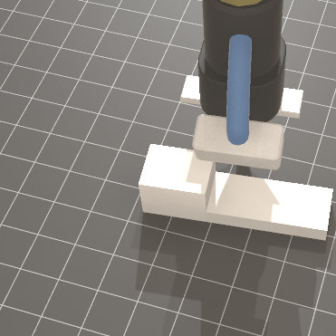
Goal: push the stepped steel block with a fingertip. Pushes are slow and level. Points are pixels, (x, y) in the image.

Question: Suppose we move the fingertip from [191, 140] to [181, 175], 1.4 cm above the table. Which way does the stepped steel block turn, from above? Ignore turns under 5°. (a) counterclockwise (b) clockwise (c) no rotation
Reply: a
